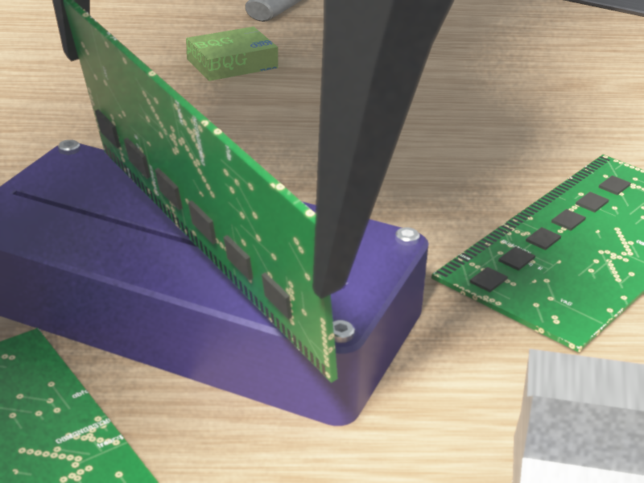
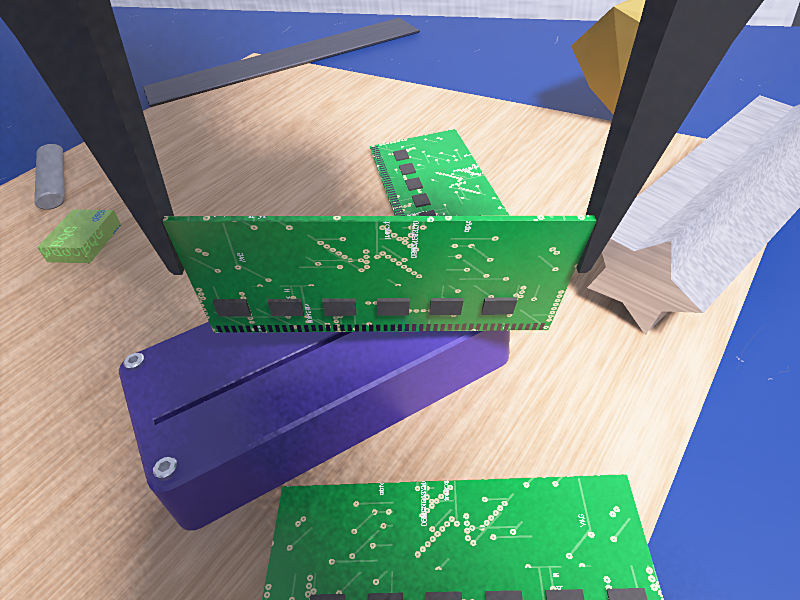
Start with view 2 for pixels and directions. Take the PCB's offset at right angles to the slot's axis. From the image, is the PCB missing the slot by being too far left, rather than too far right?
No
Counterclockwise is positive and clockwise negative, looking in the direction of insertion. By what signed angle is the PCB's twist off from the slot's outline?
-29°
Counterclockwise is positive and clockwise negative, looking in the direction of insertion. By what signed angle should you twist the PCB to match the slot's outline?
+29°
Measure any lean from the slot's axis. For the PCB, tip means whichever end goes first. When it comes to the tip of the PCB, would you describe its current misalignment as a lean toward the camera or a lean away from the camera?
Away
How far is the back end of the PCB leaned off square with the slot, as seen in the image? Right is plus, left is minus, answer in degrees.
4°
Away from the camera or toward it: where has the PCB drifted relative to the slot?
Toward it
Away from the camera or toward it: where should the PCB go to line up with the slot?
Away from it
